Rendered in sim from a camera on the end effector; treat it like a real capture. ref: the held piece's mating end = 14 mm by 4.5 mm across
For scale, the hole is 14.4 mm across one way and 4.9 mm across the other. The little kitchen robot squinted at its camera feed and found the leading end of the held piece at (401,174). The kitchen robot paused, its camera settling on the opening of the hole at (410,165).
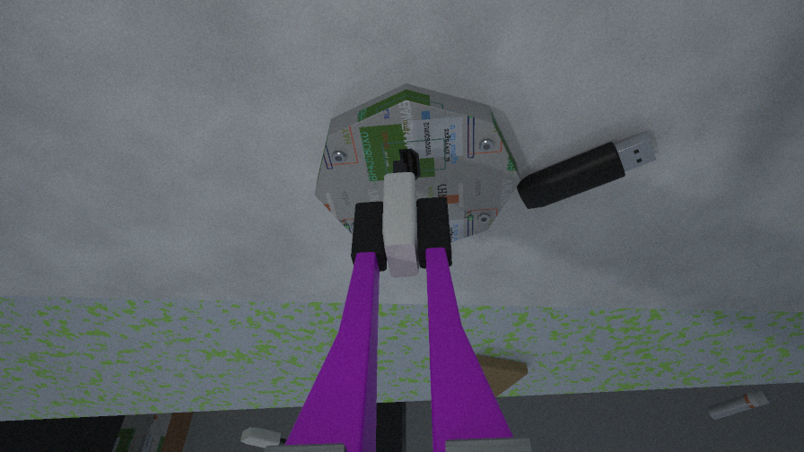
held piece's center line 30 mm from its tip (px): (401,239)
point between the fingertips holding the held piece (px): (402,209)
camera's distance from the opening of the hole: 18.6 cm
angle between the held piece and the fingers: 2°
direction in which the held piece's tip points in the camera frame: [0.00, -0.77, 0.64]
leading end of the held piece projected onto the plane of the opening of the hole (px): (401,157)
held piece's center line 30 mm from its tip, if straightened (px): (401,238)
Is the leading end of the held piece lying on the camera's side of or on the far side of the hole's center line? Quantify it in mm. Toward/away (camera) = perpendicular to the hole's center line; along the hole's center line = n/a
camera's side, 4.3 mm
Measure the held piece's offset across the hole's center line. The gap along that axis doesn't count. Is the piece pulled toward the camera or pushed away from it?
pulled
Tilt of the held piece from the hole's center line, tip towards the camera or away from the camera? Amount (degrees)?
towards, 2°
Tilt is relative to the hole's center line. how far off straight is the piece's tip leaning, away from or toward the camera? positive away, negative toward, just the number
-2°
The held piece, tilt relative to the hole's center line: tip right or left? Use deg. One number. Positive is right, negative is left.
0
